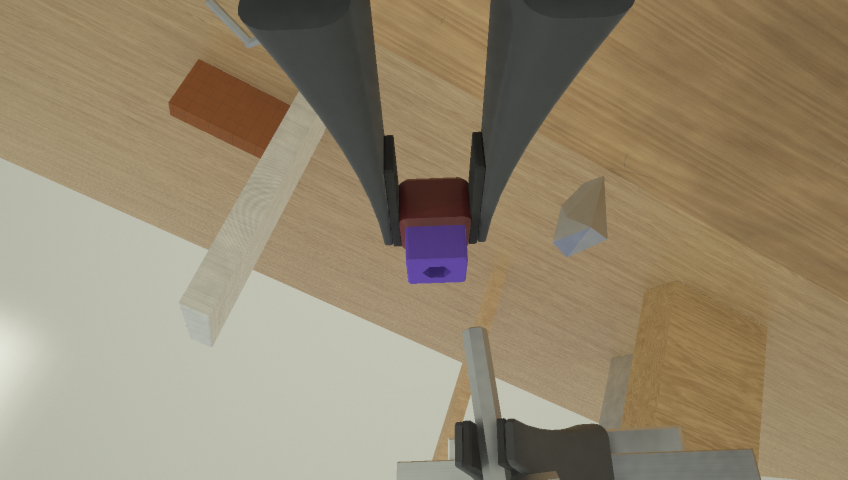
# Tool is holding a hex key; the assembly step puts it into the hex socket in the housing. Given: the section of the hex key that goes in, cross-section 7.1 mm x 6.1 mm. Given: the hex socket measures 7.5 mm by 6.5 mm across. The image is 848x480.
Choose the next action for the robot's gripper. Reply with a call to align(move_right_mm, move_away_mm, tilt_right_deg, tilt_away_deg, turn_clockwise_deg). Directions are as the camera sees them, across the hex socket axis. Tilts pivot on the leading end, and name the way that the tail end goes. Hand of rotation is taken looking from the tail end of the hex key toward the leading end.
align(-9.0, -22.2, -4, -4, 2)
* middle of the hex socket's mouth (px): (436, 272)
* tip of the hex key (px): (474, 329)
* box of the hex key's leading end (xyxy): [464, 326, 484, 332]
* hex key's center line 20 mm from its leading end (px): (485, 402)
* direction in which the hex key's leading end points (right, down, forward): [-0.11, -0.90, 0.42]
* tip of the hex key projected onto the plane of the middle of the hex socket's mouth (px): (472, 302)
